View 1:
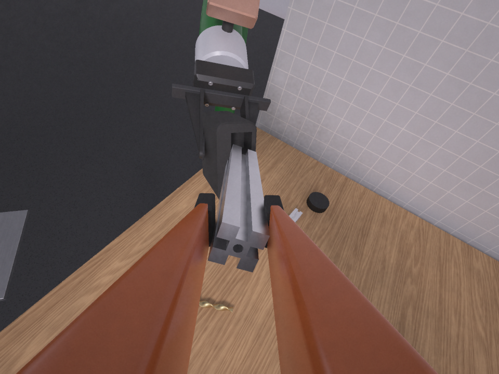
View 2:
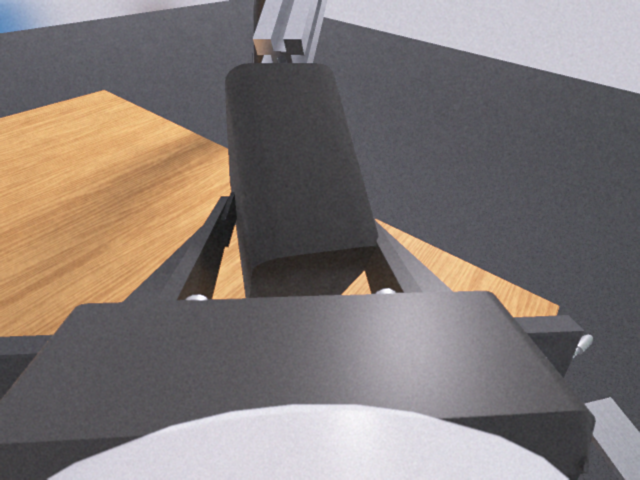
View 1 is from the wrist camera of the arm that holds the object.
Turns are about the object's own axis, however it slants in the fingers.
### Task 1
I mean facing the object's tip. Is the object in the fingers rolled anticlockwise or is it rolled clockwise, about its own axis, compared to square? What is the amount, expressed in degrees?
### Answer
Anticlockwise, 17 degrees
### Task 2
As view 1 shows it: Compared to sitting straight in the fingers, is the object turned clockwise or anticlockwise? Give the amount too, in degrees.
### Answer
Clockwise, 17 degrees
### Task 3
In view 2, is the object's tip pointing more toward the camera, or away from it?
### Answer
Toward
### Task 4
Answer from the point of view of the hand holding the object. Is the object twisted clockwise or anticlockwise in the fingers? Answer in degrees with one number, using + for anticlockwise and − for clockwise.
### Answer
-17
